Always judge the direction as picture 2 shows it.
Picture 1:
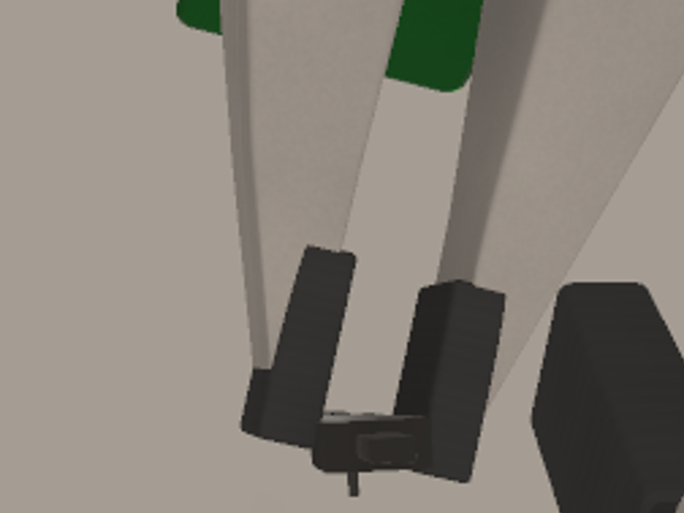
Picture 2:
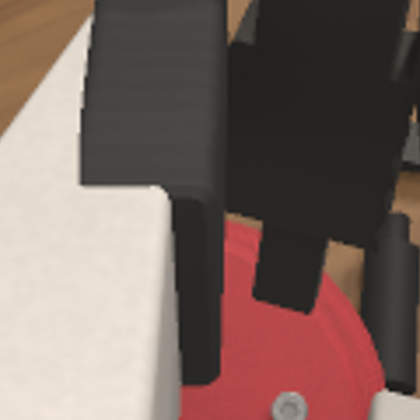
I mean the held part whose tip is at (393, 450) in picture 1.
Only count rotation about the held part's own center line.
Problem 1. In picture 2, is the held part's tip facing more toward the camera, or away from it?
Away
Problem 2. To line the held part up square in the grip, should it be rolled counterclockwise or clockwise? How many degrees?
15 degrees counterclockwise
